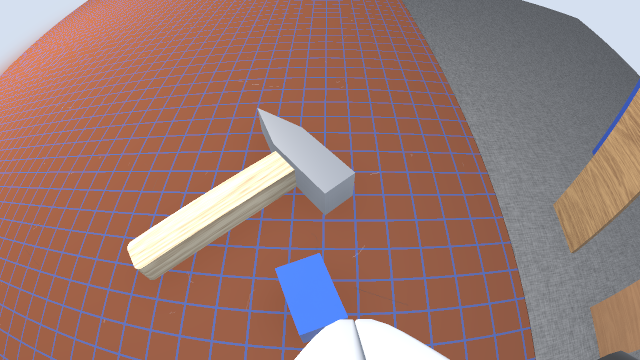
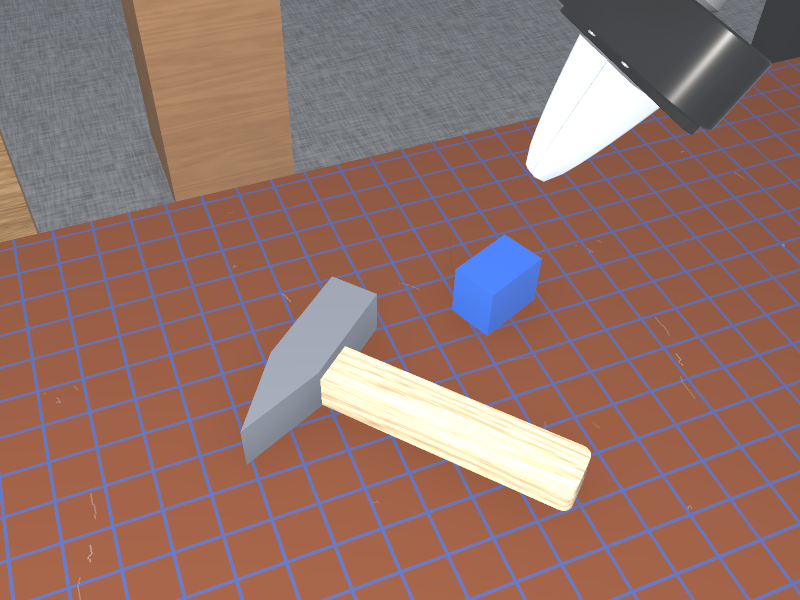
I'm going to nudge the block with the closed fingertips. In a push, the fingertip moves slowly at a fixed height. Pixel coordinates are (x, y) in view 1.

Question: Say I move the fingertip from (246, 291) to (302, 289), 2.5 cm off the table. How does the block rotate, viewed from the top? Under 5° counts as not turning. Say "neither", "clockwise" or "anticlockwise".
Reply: clockwise
